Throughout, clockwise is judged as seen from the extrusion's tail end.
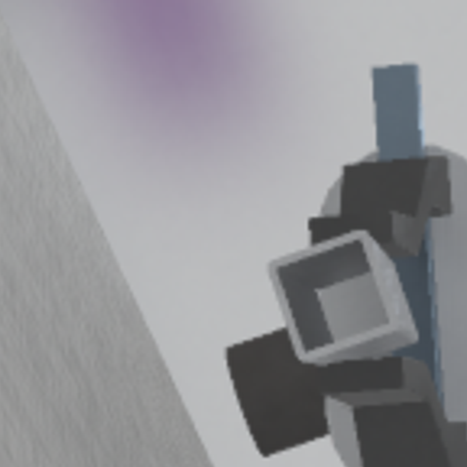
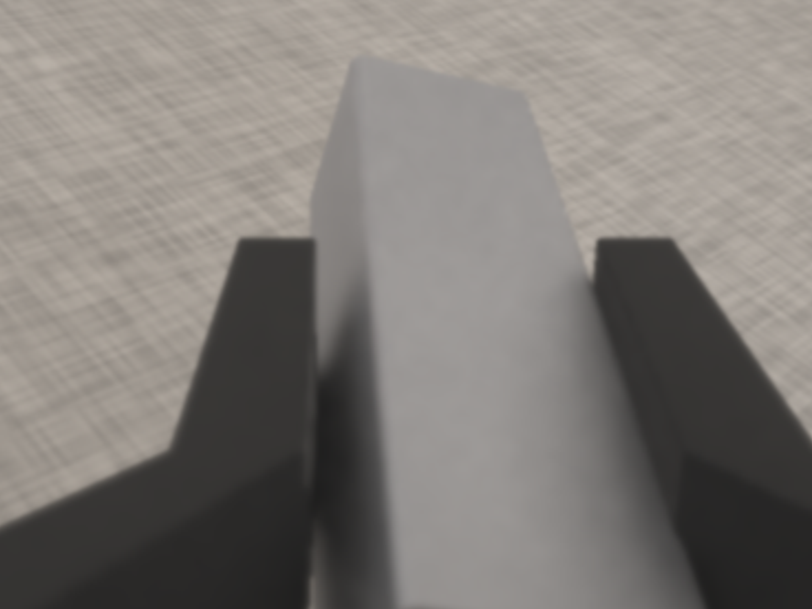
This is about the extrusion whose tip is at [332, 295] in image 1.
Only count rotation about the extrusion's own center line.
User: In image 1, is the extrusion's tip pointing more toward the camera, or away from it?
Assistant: toward
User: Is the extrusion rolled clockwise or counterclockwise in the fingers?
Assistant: clockwise
